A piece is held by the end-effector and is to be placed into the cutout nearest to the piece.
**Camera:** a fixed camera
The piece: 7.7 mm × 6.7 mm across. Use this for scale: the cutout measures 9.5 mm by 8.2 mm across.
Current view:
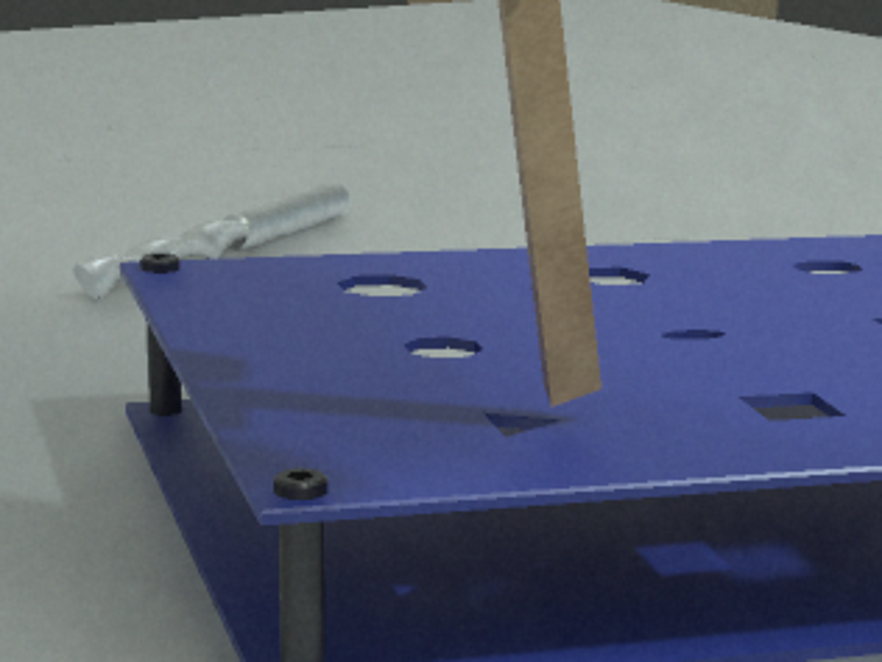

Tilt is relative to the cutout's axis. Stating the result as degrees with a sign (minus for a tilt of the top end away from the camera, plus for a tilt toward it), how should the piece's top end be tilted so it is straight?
-2.9°
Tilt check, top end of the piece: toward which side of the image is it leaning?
Left
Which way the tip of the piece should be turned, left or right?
It should be turned to the left.
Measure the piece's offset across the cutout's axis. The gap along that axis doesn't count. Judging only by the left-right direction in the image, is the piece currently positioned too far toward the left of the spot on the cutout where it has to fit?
No
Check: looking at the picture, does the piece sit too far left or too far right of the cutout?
Too far right
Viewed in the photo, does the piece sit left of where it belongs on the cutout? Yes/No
No
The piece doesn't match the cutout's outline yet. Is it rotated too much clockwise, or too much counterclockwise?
It's rotated too much clockwise.
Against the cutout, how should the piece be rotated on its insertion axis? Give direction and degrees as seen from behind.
Anticlockwise 10.3°
